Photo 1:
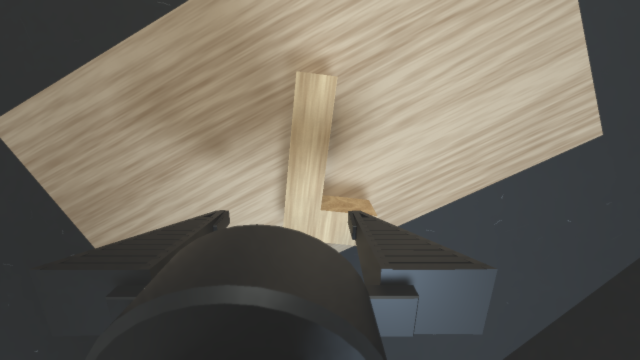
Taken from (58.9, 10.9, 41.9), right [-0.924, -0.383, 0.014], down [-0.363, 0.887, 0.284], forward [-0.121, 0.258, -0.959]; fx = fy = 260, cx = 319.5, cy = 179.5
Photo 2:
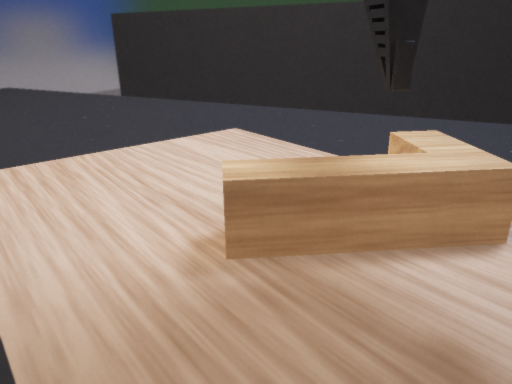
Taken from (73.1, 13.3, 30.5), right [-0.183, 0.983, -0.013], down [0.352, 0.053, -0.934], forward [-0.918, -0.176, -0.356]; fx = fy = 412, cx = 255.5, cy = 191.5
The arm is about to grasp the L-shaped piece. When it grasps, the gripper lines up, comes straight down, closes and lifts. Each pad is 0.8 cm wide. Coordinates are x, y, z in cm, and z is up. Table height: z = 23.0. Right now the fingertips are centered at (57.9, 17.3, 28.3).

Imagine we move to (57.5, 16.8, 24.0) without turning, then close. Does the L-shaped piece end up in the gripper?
Yes

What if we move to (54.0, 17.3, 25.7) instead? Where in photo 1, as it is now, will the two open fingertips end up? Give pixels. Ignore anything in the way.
(297, 220) and (395, 220)

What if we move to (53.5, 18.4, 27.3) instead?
(297, 249) and (402, 249)

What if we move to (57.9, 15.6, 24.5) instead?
(254, 173) and (351, 173)

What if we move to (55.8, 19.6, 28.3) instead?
(253, 262) and (364, 262)

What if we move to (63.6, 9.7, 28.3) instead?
(160, 35) and (304, 37)

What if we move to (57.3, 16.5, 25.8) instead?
(254, 193) and (356, 194)

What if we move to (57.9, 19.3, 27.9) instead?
(222, 241) and (333, 241)
